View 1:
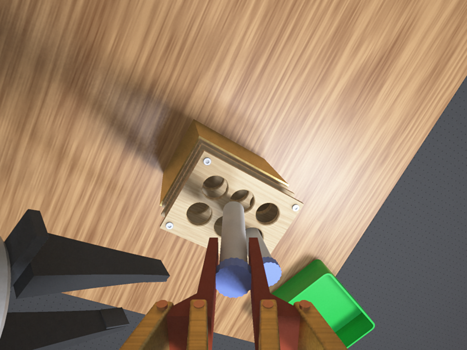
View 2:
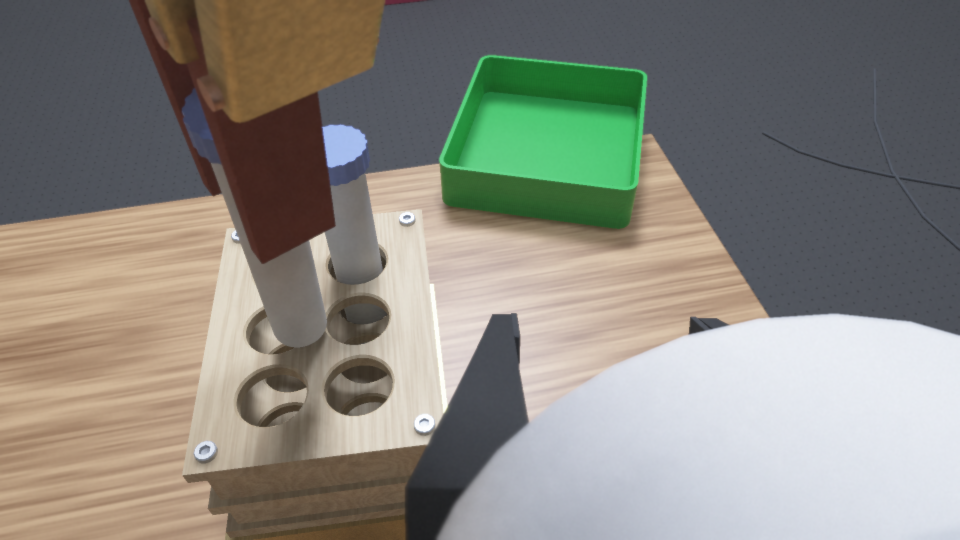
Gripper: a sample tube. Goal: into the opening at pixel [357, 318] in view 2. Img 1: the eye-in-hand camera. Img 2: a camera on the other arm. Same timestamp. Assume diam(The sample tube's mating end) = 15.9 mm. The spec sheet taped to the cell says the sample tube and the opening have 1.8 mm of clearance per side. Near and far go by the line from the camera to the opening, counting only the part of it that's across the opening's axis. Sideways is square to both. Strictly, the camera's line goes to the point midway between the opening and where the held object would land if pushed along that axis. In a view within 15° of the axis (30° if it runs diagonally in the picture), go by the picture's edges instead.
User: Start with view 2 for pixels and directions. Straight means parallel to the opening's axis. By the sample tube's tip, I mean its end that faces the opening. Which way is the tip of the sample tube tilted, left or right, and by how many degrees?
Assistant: Left, 2.0 degrees
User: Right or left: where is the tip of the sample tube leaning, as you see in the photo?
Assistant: left
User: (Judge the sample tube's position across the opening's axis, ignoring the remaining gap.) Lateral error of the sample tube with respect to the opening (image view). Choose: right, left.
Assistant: Left
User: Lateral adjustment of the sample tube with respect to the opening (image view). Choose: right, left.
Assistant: Right
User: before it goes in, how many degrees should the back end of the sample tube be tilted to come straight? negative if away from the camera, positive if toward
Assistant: -9.7°
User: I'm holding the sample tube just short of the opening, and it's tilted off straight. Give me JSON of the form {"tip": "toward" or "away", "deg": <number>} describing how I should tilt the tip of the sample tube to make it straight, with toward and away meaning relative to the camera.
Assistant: {"tip": "toward", "deg": 9.7}
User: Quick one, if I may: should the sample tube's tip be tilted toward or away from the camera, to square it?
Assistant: Toward
